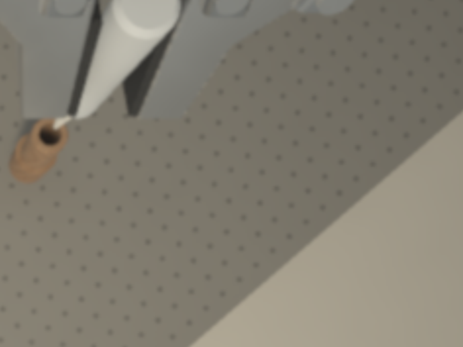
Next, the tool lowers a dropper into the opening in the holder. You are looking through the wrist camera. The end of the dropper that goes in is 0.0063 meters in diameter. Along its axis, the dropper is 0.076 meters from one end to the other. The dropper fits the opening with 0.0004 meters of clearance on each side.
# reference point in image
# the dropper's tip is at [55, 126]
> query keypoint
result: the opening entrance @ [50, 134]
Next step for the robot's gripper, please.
It's lined up and straight, so push it straight in.

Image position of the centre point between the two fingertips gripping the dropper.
[95, 75]

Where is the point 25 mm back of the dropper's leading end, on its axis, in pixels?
[74, 102]

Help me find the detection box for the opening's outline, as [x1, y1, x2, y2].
[38, 123, 61, 146]

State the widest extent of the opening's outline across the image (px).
23

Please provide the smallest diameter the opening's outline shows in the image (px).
23

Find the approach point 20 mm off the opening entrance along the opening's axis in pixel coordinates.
[63, 117]

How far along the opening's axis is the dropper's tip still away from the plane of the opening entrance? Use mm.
8.7 mm

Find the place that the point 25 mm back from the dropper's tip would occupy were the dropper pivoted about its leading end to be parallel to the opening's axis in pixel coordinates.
[74, 102]

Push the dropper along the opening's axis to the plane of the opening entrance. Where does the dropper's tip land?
[50, 133]
